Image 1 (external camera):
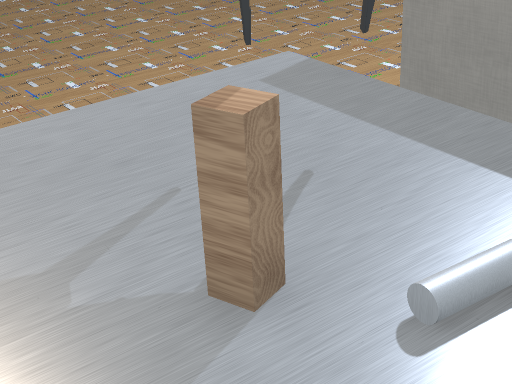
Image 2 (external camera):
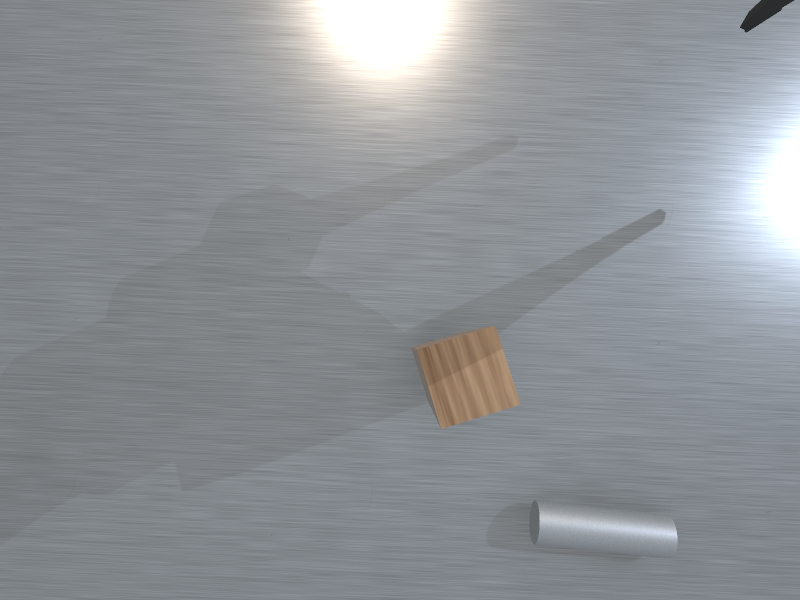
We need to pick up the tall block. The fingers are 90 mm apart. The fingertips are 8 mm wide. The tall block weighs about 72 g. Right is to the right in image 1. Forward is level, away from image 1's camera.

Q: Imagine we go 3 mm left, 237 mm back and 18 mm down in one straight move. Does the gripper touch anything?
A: Yes
